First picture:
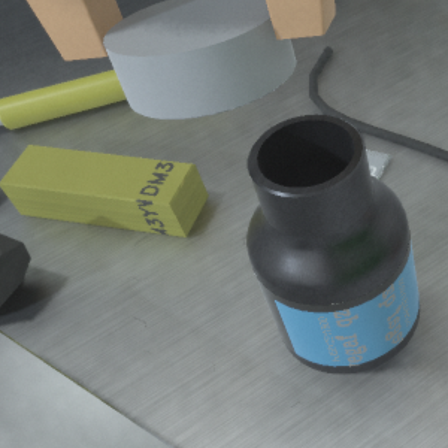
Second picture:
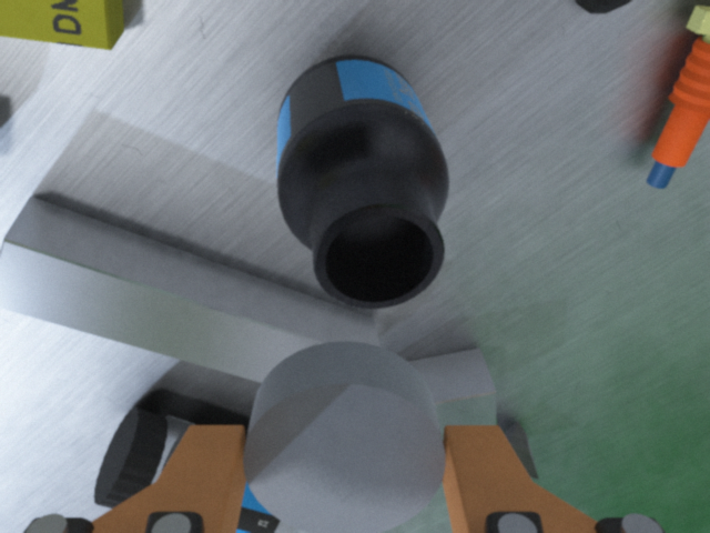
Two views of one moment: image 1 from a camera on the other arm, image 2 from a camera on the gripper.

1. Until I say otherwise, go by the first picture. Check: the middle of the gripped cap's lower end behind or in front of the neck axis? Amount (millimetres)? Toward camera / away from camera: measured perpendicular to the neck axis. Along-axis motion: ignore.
in front, 6.6 mm
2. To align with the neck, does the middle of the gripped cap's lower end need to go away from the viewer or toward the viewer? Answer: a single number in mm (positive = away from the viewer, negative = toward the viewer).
6.6
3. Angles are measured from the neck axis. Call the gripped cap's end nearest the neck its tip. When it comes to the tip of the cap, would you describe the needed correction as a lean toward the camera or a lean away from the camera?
Away
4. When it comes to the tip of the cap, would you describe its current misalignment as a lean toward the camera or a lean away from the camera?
Toward
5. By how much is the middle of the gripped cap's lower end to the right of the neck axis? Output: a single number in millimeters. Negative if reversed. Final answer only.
-13.3
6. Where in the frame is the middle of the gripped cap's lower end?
(213, 80)
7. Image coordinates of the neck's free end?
(305, 152)
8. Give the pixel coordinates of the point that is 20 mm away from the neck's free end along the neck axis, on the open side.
(286, 80)
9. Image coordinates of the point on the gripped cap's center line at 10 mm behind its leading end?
(196, 28)
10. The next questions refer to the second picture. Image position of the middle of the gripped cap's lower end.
(344, 417)
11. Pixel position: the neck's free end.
(379, 261)
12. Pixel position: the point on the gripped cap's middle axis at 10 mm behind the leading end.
(344, 458)
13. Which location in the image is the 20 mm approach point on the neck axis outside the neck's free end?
(395, 331)
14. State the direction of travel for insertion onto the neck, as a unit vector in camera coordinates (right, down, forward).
[-0.09, -0.62, 0.78]
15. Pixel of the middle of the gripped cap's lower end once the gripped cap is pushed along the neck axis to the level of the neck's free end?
(332, 305)
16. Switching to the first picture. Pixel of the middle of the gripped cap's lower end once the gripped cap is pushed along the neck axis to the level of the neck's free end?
(253, 188)
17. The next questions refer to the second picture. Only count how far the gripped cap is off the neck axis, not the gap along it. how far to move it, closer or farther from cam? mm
closer, 9.9 mm
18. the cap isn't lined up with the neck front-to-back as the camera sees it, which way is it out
back, away from the camera
